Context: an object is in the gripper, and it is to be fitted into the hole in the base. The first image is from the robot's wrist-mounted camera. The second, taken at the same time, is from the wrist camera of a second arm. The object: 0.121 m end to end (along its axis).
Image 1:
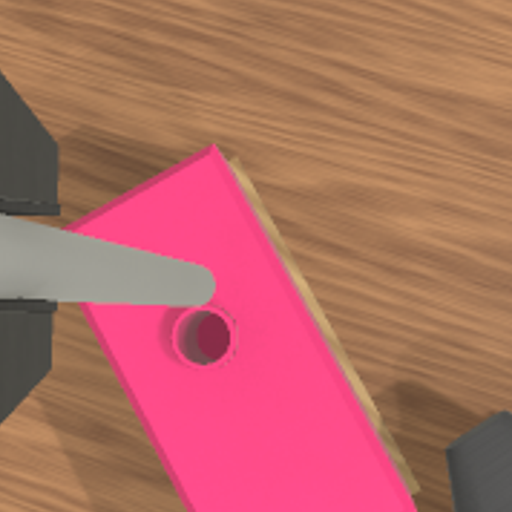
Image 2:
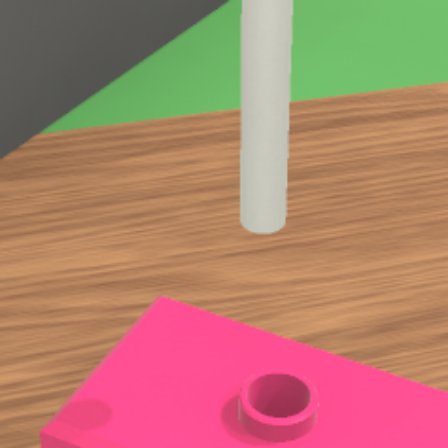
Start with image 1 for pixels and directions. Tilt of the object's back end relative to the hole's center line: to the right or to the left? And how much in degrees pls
Left, 2°
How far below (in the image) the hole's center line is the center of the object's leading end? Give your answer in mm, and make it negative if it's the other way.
-8.6
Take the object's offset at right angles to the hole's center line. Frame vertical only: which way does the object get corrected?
Toward the bottom
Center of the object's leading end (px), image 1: [194, 285]
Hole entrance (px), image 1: [203, 337]
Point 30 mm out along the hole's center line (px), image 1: [180, 339]
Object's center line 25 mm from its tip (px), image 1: [166, 281]
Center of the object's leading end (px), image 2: [262, 219]
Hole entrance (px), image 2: [278, 395]
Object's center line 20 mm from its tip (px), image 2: [265, 106]
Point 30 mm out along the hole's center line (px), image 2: [288, 241]
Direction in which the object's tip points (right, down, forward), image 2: [-0.04, 0.79, 0.62]
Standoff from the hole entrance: 27.9 mm
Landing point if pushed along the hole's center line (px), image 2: [256, 359]
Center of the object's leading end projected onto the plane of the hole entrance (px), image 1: [213, 290]
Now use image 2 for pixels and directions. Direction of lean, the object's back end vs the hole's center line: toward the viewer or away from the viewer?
Toward
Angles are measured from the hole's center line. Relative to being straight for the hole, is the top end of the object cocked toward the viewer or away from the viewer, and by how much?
Toward the viewer, 2°
